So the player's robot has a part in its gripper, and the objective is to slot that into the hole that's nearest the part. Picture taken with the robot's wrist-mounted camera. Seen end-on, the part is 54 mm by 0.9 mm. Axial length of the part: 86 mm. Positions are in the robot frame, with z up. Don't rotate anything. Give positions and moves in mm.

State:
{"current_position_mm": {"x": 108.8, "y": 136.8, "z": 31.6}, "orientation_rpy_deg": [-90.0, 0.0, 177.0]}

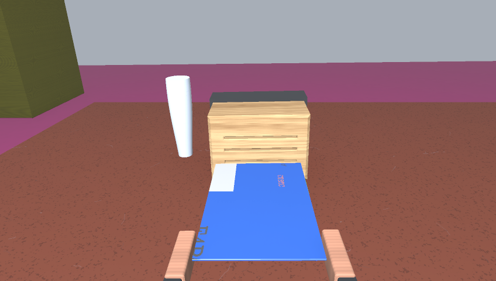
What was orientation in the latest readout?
[-90.0, 0.0, 177.0]
